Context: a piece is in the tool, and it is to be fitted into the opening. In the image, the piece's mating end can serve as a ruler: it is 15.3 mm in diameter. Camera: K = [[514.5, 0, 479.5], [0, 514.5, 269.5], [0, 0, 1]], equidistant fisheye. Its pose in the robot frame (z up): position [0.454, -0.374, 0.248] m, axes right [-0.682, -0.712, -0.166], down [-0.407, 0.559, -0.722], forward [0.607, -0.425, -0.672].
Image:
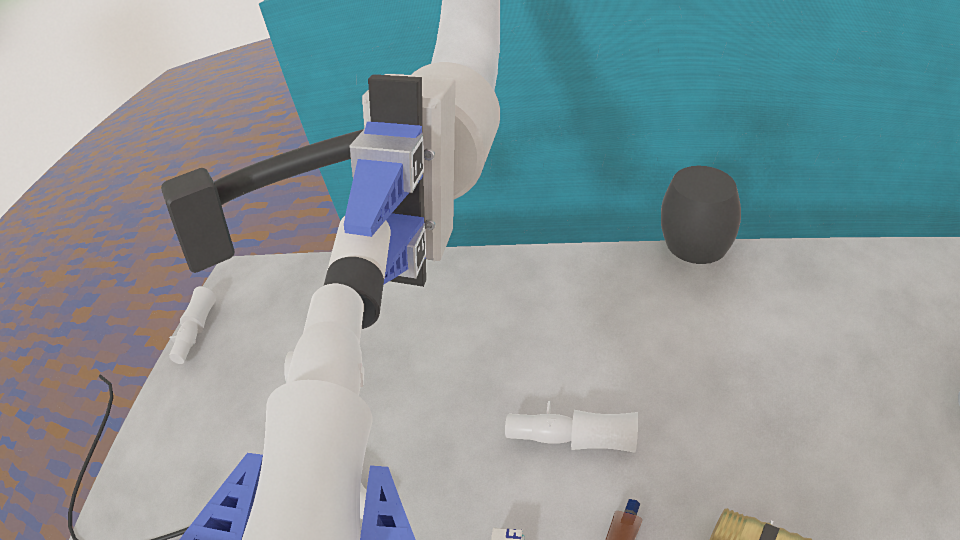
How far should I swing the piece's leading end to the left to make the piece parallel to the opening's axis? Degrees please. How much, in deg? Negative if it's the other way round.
-1.0
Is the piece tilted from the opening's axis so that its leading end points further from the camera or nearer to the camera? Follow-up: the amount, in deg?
Further, 6.9 degrees
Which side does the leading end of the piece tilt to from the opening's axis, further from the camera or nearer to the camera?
Further
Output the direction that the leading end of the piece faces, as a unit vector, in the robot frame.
[0.79, -0.60, -0.11]
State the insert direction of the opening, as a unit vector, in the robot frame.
[0.75, -0.66, -0.01]
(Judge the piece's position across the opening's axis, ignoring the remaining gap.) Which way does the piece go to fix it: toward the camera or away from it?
Away from the camera, 11.0 mm.
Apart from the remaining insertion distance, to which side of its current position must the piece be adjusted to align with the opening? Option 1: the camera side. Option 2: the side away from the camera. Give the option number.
2
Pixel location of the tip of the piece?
[337, 303]
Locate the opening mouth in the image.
[349, 310]
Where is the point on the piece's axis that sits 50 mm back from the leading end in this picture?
[314, 450]
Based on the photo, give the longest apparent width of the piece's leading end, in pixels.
50 px
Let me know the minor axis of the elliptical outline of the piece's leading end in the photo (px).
39 px
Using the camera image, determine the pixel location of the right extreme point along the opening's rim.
[375, 315]
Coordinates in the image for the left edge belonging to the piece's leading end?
[312, 299]
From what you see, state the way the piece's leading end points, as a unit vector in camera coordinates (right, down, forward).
[-0.10, -0.58, 0.81]
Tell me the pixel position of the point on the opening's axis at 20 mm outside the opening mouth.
[340, 361]
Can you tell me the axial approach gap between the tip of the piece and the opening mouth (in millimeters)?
8.5 mm
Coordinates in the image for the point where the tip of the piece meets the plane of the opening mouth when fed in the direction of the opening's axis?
[341, 283]
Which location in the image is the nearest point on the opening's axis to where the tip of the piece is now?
[345, 330]
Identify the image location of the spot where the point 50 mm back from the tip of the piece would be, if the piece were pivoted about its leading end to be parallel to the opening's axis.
[309, 462]
